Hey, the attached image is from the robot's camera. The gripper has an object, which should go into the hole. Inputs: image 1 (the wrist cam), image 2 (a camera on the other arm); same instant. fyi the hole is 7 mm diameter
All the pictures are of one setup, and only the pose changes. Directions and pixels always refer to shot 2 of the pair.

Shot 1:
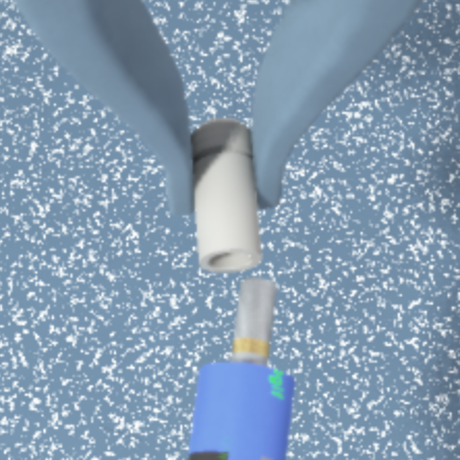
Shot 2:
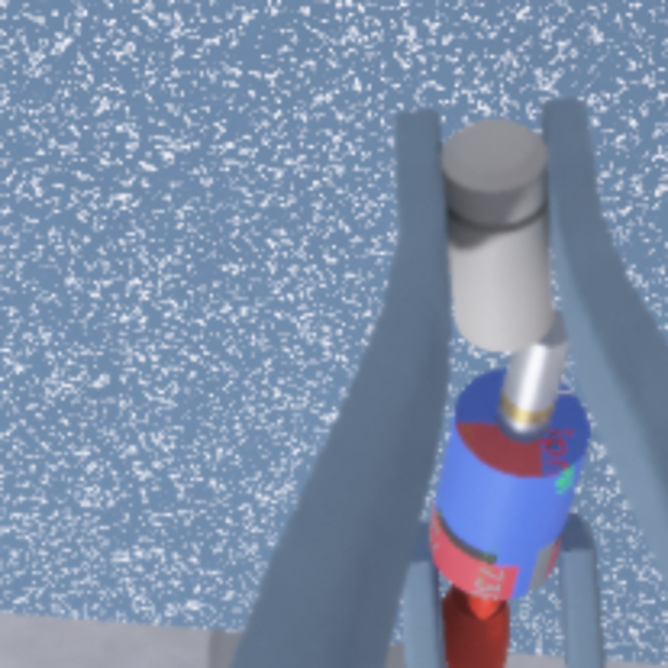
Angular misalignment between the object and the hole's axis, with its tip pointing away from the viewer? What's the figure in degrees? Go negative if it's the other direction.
0
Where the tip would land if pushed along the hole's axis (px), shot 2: (545, 301)
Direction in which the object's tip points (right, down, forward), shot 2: [0.13, -0.79, -0.60]

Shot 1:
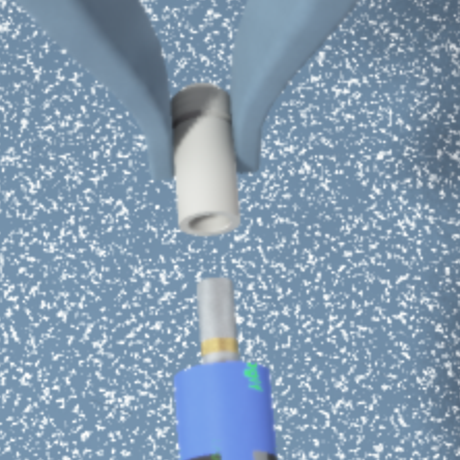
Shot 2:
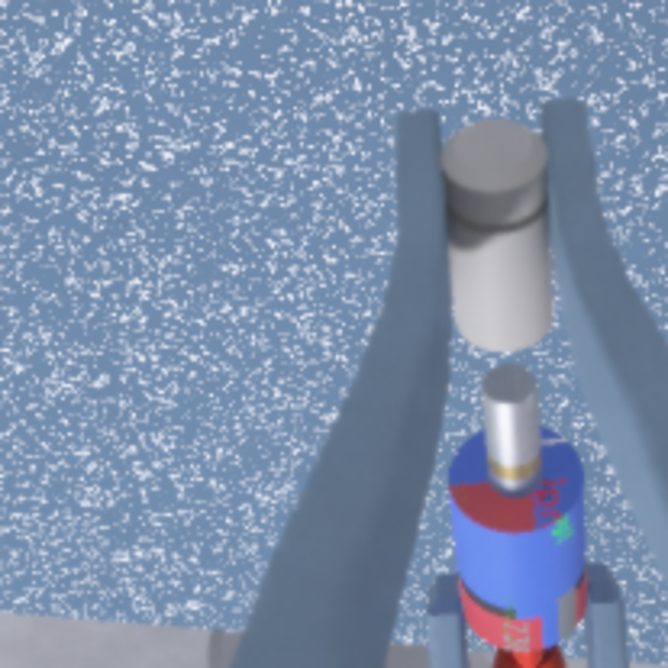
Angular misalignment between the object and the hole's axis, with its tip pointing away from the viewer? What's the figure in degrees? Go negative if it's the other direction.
0
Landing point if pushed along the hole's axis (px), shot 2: (504, 316)
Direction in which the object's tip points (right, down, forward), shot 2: [-0.07, -0.80, -0.60]

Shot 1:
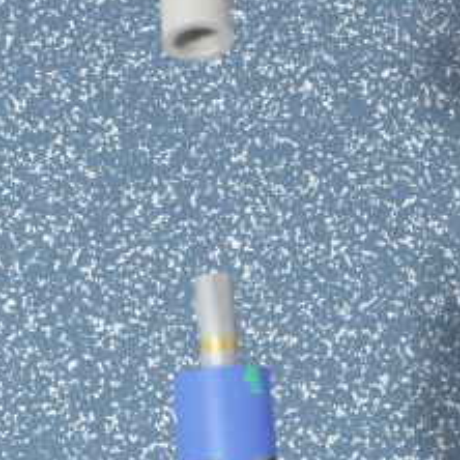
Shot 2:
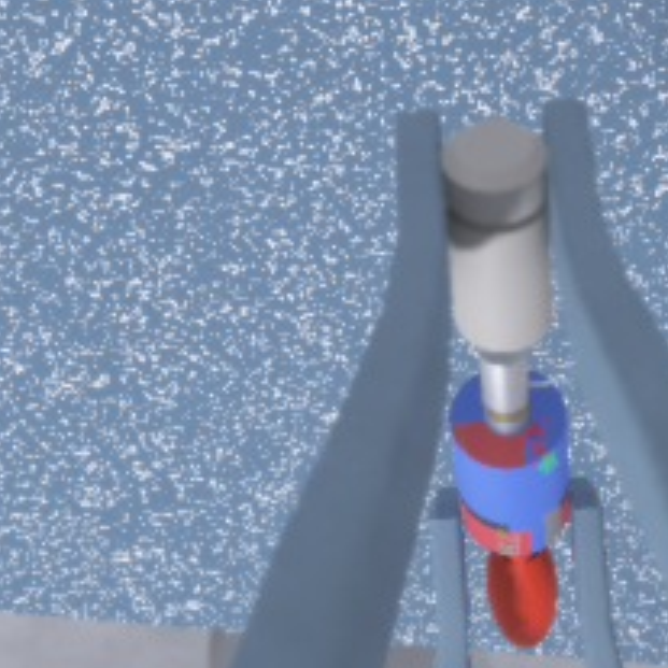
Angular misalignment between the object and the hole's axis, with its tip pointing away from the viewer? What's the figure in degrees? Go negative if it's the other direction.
-7
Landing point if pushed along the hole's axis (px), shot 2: (490, 177)
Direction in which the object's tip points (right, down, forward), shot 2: [-0.07, -0.71, -0.70]

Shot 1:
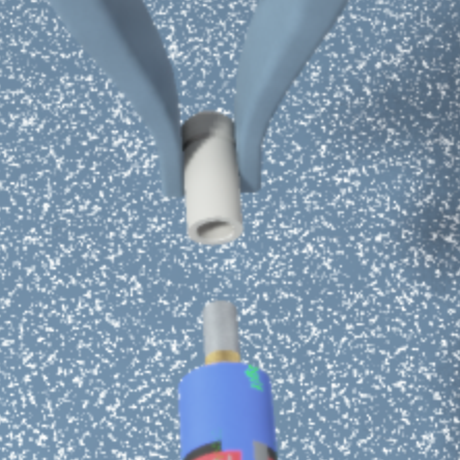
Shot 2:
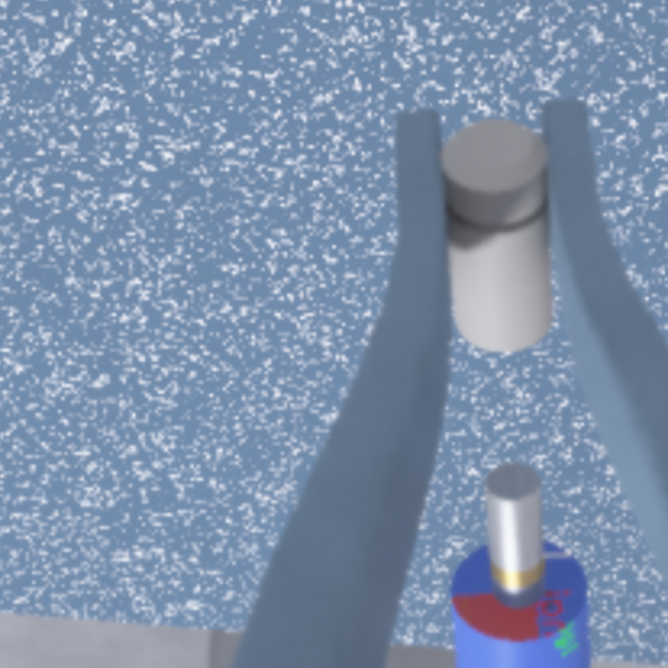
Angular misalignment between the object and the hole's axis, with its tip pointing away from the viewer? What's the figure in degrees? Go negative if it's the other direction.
10
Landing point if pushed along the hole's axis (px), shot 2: (504, 362)
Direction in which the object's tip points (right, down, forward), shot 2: [-0.07, -0.88, -0.46]

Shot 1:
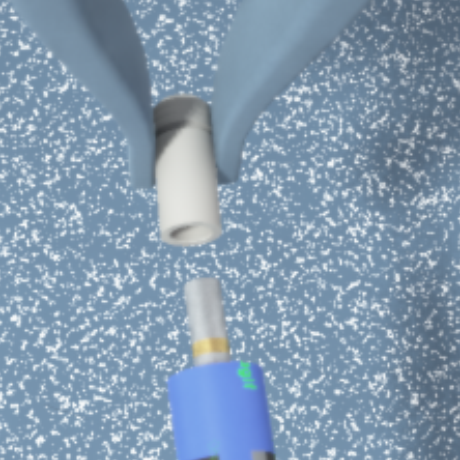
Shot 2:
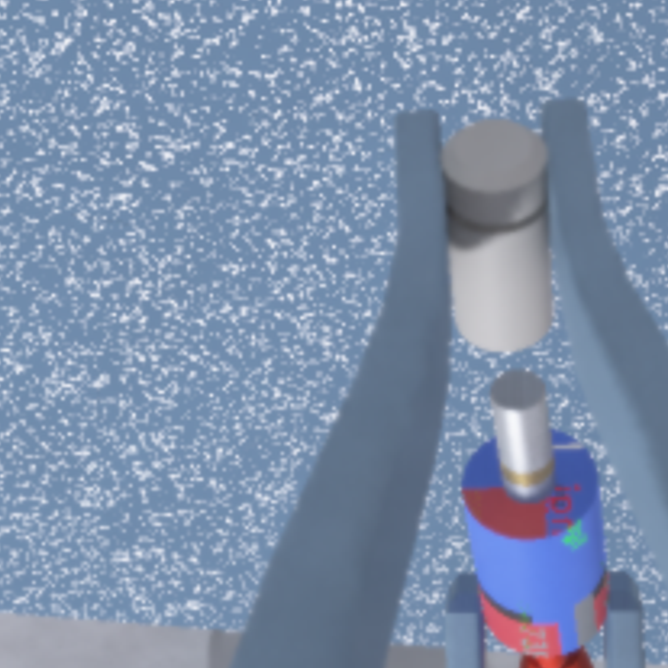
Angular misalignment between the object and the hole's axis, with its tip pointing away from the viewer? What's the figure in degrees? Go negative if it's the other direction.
0
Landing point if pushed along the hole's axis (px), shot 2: (513, 328)
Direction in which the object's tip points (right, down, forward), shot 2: [-0.12, -0.79, -0.61]

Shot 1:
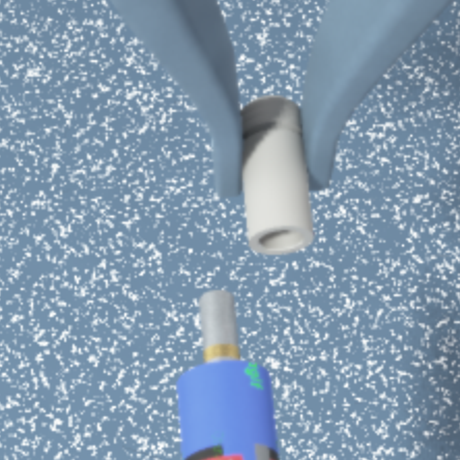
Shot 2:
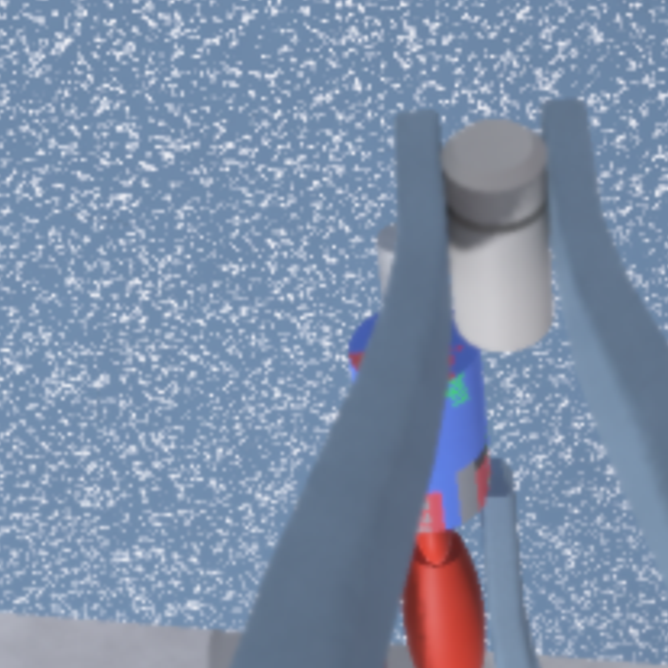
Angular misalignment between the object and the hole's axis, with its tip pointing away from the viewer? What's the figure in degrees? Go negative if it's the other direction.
7
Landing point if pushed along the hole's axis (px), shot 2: (400, 220)
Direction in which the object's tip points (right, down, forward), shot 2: [-0.08, -0.86, -0.50]
